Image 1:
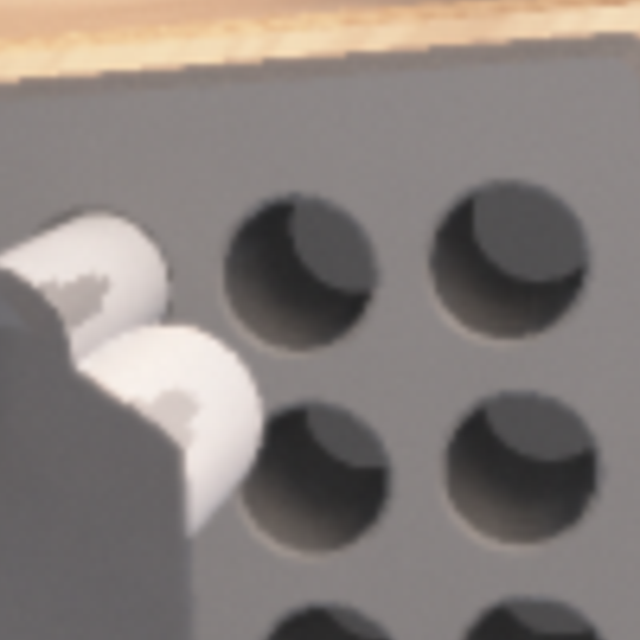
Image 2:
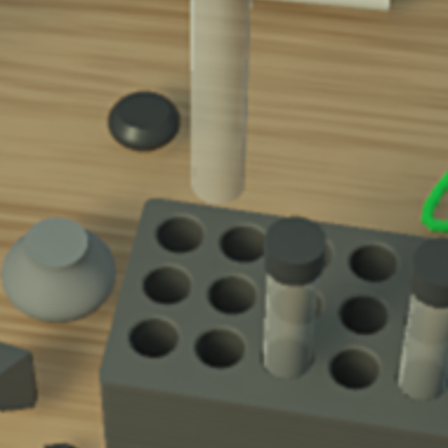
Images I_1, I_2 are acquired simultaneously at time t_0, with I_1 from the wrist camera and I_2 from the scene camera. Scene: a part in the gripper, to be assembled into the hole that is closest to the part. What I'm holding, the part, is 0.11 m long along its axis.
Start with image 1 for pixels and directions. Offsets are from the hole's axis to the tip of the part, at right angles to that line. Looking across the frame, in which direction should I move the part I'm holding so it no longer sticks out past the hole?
To the left.
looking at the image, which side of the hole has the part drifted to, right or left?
right
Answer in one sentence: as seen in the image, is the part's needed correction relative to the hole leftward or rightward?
Its needed correction is leftward.
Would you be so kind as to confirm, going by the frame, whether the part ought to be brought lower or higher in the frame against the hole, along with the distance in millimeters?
Higher, 1 mm
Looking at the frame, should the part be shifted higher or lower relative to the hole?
Higher
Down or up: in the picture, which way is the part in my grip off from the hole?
down
